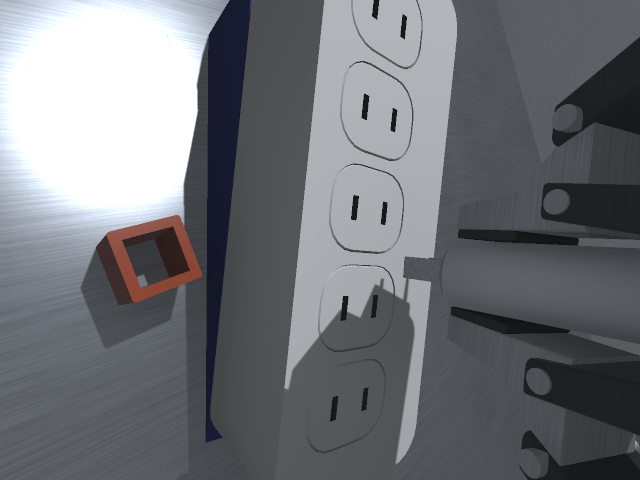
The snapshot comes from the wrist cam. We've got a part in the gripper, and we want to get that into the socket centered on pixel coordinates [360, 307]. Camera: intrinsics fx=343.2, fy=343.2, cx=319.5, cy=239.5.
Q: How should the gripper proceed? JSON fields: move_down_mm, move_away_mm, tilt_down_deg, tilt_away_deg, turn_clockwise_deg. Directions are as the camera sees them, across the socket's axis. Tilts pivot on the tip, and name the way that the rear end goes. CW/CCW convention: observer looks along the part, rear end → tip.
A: {"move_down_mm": 15.6, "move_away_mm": -13.7, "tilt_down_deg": 2, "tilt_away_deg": 0, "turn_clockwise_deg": 1}
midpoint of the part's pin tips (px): (417, 267)
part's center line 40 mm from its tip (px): (572, 285)
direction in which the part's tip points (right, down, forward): [-0.64, -0.04, 0.77]
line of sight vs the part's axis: 56 degrees
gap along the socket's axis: 7 mm
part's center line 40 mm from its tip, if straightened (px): (571, 290)
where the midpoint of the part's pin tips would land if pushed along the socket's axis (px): (398, 264)
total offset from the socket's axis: 21 mm
